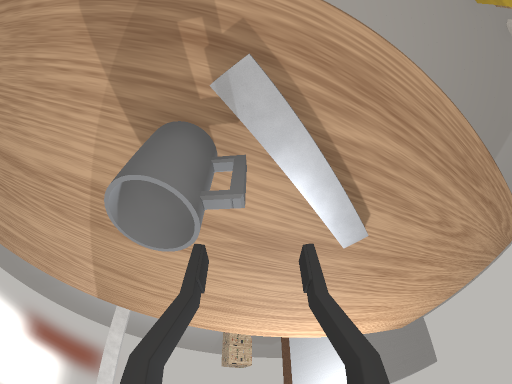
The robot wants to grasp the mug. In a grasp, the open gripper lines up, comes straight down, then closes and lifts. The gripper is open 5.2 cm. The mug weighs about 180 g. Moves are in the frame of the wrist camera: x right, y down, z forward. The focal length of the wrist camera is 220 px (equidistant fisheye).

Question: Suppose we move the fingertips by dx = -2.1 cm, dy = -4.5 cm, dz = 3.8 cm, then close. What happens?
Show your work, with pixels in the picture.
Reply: Open fingertips: [190, 177] and [261, 176]
Their height above the table: 4.9 cm
Way in: clear.
The fingers overlap it by 3.7 cm from their tips.
Width at the pads: 3.4 cm
Once gripped, the pads press on it head-on.
Weight: about 180 g
Center of mass: [177, 176], 3.7 cm horizontally from the middle of where it's gripped
The pads can hold that.
Answer: It's held firmly, and lifts cleanly.
